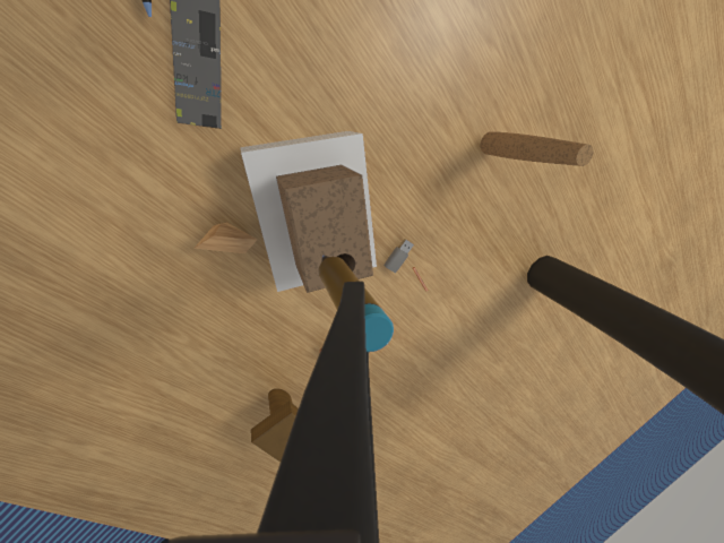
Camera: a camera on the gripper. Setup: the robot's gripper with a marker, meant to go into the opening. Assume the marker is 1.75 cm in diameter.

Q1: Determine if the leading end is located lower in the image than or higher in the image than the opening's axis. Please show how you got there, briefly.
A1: Leading end at (323, 256), opening at (343, 265)
Gap along the axis ≈ 9.1 mm
Pushed straight in, it lands at (320, 251)
Its miss has a component of 16.5 px up in the image
Scale that way ≈ 1.28 px/mm
Offset = 16.5 / 1.28 = 12.9 mm
Answer: Higher

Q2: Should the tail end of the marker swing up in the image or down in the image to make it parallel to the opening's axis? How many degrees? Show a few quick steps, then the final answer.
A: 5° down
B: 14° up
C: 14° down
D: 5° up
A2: Leading end at (323, 256)
50 mm back along its center line: (340, 282)
If it were straight, that would be at (343, 288)
The difference has a component of 7.0 px up in the image
At about 1.6 px/mm, that's 7.0 / 1.6 = 4.4 mm
Its tail end leans asin(4.4 / 50) = 5° that way, so its leading end points down in the image
Answer: A

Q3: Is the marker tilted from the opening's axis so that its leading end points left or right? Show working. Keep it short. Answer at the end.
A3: Leading end at (323, 256)
50 mm back along its center line: (340, 282)
If it were straight, that would be at (343, 288)
The difference has a component of 3.1 px left
At about 1.75 px/mm, that's 3.1 / 1.75 = 1.8 mm
Its tail end leans asin(1.8 / 50) = 2° that way, so its leading end points right
Answer: Right
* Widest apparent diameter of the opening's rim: 25 px
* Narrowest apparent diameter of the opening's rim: 22 px
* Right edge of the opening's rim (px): (355, 263)
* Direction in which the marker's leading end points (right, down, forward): [-0.28, -0.32, 0.90]
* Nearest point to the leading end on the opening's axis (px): (346, 270)
